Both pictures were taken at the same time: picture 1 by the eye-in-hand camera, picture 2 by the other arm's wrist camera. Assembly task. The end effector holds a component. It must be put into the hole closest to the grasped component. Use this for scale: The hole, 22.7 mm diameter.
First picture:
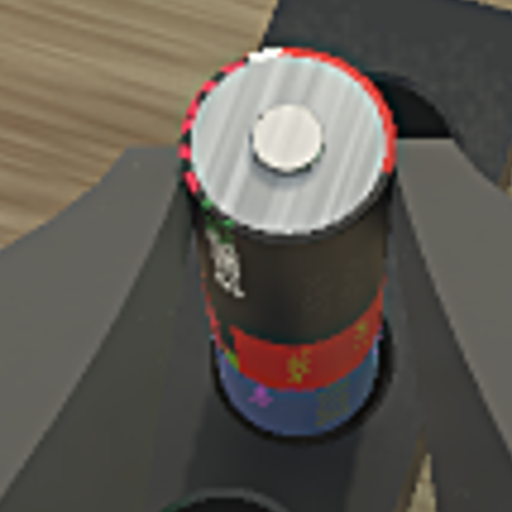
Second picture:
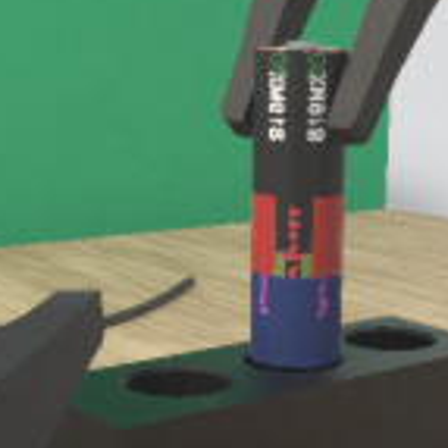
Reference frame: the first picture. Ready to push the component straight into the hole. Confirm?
Yes. It's lined up and straight, so slide it straight in.
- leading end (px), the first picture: (298, 359)
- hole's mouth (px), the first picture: (302, 356)
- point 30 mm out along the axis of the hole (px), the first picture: (298, 279)
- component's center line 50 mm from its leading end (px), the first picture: (291, 219)
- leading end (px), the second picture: (294, 356)
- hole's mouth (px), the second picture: (291, 357)
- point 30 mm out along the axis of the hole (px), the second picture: (294, 229)
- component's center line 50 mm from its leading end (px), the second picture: (299, 140)
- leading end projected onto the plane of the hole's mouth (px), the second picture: (294, 357)
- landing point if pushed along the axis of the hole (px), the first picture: (298, 359)
